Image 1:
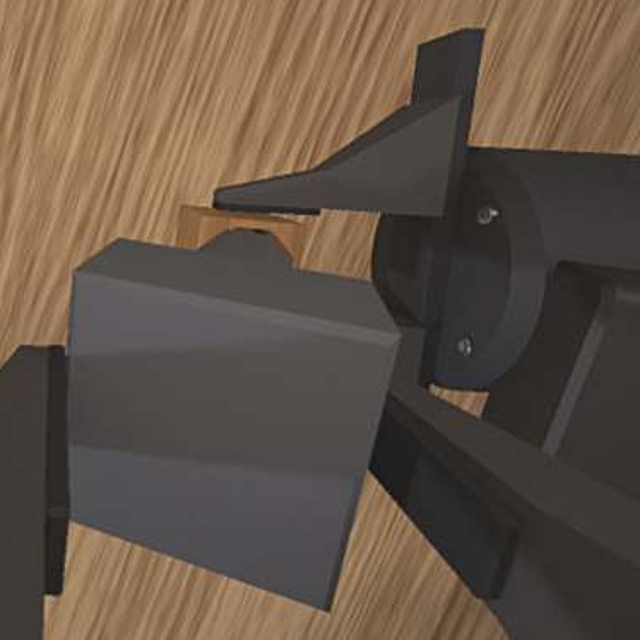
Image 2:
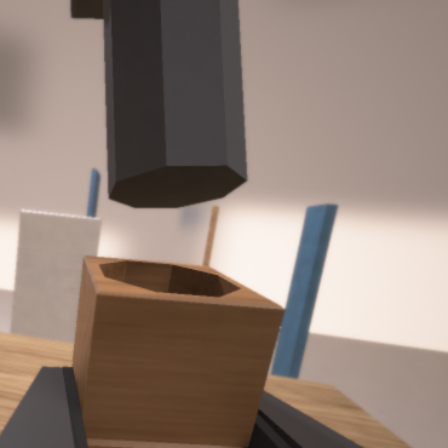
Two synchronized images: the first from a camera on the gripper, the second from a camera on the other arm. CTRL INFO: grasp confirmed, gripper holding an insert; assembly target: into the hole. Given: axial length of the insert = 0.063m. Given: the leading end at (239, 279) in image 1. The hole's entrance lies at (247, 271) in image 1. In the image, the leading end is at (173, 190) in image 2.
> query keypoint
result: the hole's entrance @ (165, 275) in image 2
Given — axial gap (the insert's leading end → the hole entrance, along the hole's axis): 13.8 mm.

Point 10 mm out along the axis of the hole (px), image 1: (261, 281)
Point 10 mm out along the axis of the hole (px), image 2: (176, 215)
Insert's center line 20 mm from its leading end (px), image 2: (169, 79)
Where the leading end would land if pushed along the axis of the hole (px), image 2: (160, 268)
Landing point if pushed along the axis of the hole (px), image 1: (223, 266)

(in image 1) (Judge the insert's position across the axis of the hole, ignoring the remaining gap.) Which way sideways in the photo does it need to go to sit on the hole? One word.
right

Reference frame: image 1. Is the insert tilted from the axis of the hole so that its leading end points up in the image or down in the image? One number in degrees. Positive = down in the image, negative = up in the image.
-4

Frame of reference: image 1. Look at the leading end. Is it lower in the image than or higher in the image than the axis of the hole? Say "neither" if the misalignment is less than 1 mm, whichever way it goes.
Higher

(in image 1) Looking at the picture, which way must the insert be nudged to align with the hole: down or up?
Down

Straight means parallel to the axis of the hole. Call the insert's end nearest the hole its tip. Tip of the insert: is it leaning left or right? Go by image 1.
Right.

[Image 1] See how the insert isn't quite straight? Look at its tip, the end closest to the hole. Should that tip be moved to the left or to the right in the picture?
Left
